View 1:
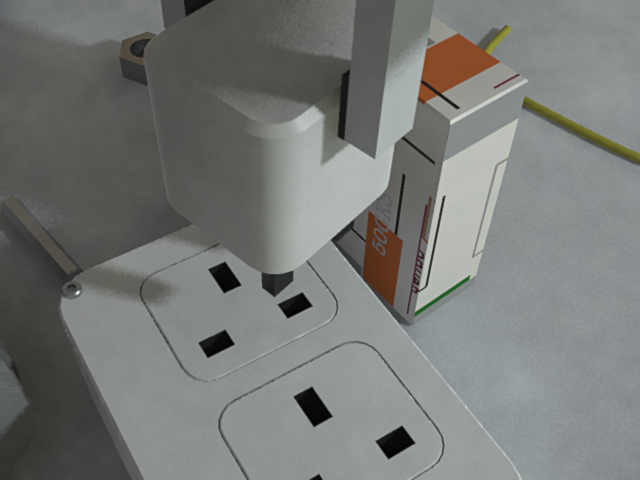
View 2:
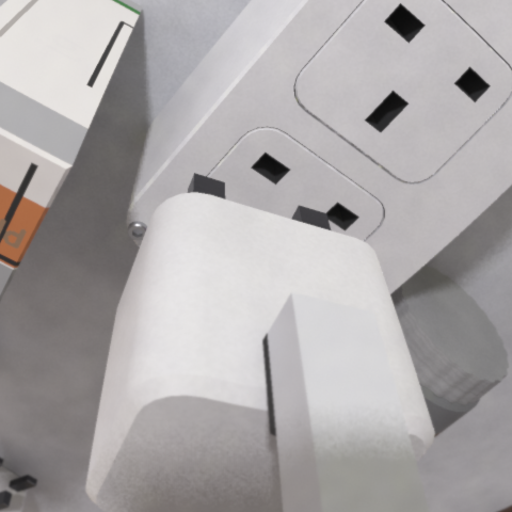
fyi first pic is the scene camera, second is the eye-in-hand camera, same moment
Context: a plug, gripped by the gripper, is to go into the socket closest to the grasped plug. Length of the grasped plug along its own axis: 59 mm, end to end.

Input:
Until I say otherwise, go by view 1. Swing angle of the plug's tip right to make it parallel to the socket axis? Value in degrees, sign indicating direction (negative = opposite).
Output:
0.8
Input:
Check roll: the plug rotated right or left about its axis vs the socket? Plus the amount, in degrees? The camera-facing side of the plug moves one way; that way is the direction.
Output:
Right, 17.2°
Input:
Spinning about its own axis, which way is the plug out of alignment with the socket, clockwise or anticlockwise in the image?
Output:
It's out anticlockwise.
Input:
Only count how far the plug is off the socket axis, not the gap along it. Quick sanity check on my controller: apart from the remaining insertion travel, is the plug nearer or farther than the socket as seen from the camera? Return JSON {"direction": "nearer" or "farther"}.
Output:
{"direction": "farther"}
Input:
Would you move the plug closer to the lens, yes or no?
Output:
Yes
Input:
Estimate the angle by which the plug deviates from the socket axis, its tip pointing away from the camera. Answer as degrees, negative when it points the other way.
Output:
1.7
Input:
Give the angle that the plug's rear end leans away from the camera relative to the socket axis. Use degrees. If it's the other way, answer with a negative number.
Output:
-1.7
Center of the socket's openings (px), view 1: [238, 297]
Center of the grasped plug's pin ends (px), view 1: [279, 236]
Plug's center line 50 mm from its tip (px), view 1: [279, 74]
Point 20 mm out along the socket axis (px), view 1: [233, 246]
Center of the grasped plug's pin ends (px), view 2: [241, 236]
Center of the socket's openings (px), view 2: [280, 220]
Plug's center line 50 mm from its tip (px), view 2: [252, 438]
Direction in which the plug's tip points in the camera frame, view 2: [0.00, -0.43, 0.90]
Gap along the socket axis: 16.3 mm
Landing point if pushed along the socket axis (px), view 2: [240, 193]
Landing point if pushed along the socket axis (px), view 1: [281, 277]
